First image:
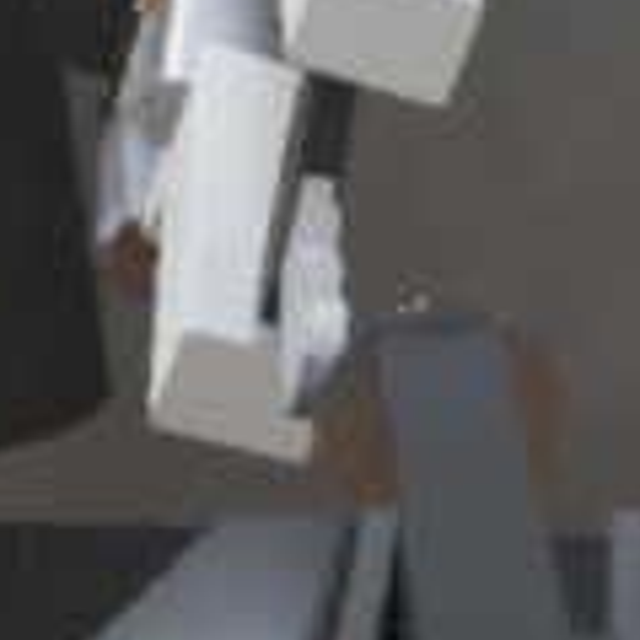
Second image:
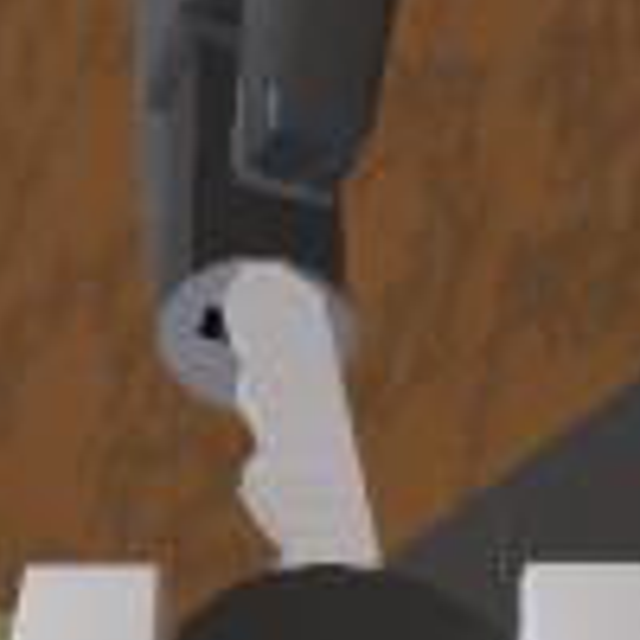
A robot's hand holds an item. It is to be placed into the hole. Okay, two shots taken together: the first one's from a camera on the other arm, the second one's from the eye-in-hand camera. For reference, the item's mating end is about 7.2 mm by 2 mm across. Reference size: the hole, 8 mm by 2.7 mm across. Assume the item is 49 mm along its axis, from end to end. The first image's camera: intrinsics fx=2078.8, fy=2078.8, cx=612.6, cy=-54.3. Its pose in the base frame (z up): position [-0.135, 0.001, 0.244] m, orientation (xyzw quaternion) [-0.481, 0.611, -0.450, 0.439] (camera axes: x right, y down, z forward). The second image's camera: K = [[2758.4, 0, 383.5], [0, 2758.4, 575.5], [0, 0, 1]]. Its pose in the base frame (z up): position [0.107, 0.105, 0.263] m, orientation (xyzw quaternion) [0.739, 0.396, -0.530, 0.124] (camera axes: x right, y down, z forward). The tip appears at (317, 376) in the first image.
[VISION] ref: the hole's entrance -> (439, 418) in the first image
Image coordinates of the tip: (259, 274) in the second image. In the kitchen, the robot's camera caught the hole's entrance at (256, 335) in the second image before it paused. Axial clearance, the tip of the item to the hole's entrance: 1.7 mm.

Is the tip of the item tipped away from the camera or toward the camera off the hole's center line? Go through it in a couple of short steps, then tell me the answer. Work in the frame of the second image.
If it were straight, the item would be seen about 38° from end-on
It's seen about 41° from end-on
Its rear end leans 41 - 38 = 3° away from the camera, so its tip points toward the camera
So: Toward
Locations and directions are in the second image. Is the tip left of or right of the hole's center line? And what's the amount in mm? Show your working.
Tip at (259, 274), hole at (256, 335)
Gap along the axis ≈ 1.7 mm
Pushed straight in, it lands at (259, 258)
Its miss has a component of 4.2 px right
Scale that way ≈ 14.97 px/mm
Offset = 4.2 / 14.97 = 0.3 mm
So: 0.3 mm right
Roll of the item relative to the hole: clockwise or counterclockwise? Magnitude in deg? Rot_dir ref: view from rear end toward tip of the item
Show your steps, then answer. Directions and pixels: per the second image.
Across its tip, its midline runs from (243, 274) to (276, 274)
Matched to the hole, that would run from (244, 271) to (275, 277)
So it's rolled about 14° counterclockwise
So: 14° counterclockwise
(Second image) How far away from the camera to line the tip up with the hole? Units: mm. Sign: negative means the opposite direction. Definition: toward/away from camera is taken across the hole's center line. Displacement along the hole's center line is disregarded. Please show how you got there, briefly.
The second image: tip at (259, 274), hole at (256, 335)
The first image: tip at (317, 376), hole at (439, 418)
Let g be the gap along the axis, d the offset away from the second image's camera, and s the offset to the right in the second image
s ≈ 0.3 mm
In the second image it looks -4.0 mm out along the axis: 0.63 g + 0.78 d = -4.0
In the first image it looks 3.3 mm out along the axis: 0.49 g - 0.41 d - 0.77 s = 3.3
Solving: g = 1.7 mm, d = -6.5 mm
So: 6.5
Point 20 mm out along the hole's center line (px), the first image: (413, 257)
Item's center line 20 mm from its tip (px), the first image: (311, 258)
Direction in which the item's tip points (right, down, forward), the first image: [0.16, 0.16, -0.97]
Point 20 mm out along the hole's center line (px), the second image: (260, 537)
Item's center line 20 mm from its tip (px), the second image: (300, 486)
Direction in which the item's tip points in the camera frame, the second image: [-0.15, -0.72, 0.68]
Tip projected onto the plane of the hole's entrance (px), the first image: (318, 392)
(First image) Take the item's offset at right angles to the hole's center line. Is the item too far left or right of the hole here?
left
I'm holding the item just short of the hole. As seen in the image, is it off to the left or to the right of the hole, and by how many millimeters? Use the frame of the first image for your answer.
To the left, 6.0 mm
